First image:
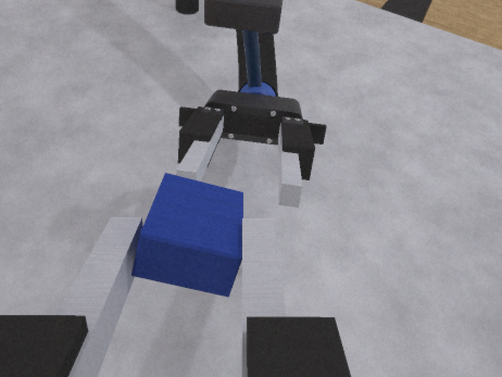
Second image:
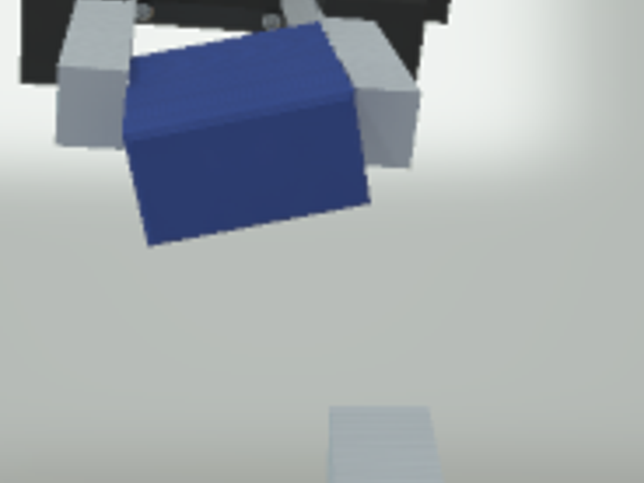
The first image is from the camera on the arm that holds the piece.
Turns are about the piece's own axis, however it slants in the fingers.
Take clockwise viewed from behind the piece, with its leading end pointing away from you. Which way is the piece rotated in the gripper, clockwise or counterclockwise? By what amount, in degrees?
15° clockwise
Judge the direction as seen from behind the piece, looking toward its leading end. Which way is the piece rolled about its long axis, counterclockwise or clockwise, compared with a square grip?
Clockwise
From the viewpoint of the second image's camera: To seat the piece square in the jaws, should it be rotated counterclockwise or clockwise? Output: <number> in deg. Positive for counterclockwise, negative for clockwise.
-15
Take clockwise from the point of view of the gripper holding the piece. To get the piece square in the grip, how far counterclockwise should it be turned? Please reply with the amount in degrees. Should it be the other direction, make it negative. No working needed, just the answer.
15
